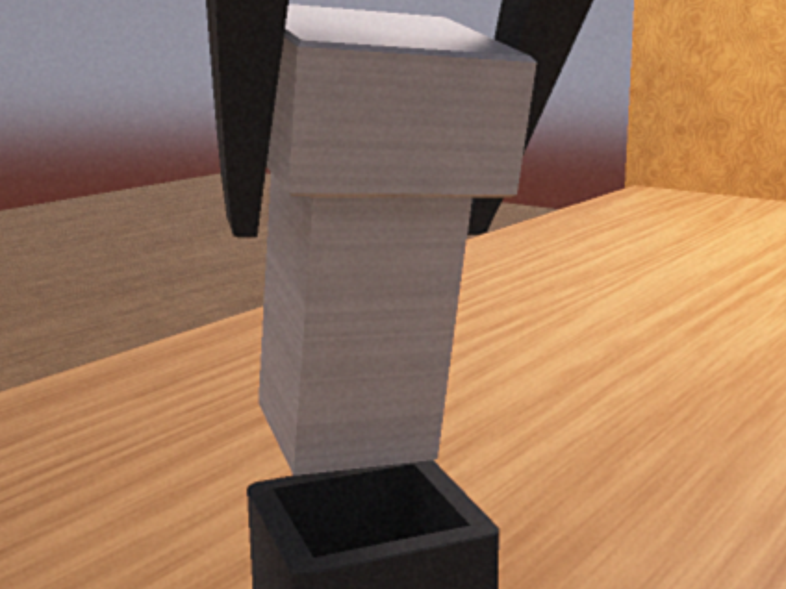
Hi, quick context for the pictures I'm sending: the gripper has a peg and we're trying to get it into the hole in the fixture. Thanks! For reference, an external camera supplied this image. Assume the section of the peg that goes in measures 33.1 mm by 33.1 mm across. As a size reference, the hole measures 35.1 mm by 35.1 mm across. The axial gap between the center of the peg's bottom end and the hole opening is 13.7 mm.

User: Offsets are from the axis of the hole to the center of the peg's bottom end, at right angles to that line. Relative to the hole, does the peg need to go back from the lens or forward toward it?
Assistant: Forward toward the lens, 11.9 mm.

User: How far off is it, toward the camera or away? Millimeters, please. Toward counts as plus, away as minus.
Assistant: -11.9 mm

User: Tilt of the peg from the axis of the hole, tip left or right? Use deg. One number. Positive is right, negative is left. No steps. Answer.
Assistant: -6

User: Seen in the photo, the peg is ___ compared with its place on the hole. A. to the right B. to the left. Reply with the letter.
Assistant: B

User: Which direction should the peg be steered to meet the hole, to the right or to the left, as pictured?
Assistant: It should be steered to the right.

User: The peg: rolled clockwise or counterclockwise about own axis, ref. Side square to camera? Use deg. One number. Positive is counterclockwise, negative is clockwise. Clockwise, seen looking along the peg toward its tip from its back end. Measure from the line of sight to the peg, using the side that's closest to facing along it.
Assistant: +19

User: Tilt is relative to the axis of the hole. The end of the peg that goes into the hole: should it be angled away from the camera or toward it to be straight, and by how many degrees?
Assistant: Toward the camera, 7°

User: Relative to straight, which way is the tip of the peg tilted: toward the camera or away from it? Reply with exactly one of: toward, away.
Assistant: away
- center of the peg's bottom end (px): x=345, y=430
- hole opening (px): x=368, y=506
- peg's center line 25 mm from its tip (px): x=354, y=332
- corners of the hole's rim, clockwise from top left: x=272, y=488, x=414, y=463, x=470, y=525, x=313, y=557
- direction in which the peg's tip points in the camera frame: [-0.14, 0.92, 0.38]
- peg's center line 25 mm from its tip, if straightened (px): x=342, y=327
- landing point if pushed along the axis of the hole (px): x=347, y=484
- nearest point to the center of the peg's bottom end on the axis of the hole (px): x=367, y=450
